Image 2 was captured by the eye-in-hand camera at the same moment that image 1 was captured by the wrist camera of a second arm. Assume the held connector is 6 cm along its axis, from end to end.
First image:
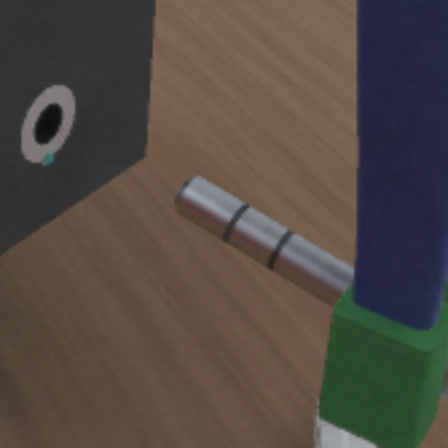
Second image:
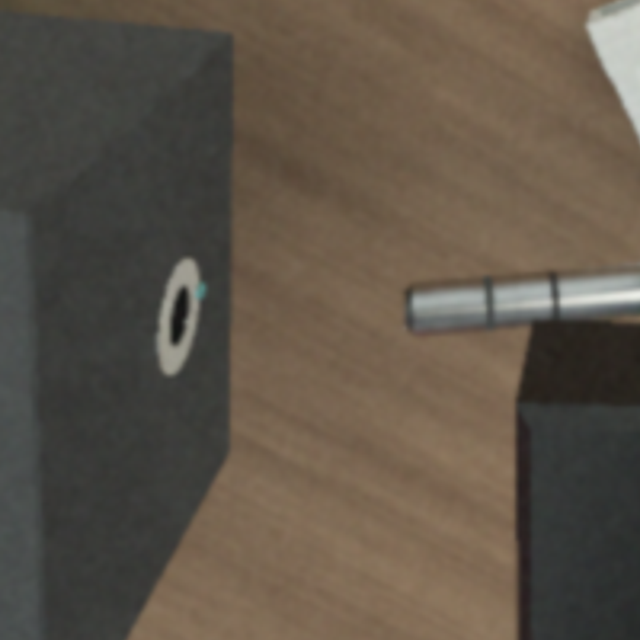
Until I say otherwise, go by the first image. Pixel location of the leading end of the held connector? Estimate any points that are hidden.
[183, 191]
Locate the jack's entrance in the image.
[48, 123]
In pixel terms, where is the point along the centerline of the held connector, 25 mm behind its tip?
[330, 280]
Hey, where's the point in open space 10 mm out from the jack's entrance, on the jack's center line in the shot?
[98, 146]
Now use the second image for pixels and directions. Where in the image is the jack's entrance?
[179, 316]
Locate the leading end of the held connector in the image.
[404, 310]
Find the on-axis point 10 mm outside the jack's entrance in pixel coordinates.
[268, 323]
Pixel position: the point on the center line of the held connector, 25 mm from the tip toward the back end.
[619, 291]
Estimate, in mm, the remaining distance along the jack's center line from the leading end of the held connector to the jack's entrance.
24.8 mm
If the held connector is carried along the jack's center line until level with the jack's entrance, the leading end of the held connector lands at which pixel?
[187, 291]
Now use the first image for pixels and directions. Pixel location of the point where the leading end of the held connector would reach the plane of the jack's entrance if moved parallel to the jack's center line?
[55, 134]
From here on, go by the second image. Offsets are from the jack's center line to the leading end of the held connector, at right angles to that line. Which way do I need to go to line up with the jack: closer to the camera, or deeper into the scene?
Closer to the camera.
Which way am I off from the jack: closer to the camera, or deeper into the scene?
Deeper into the scene.
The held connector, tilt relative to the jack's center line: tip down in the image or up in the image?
Down
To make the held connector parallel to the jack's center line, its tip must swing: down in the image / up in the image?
Up
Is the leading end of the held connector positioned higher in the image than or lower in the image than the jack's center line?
Higher
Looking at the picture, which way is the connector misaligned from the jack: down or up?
Up
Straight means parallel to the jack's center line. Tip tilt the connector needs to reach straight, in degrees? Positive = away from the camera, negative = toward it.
+8.7°
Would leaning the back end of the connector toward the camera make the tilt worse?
No
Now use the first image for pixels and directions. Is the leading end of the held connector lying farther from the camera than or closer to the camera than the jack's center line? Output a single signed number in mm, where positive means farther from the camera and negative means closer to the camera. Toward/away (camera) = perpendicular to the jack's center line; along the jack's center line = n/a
3.0
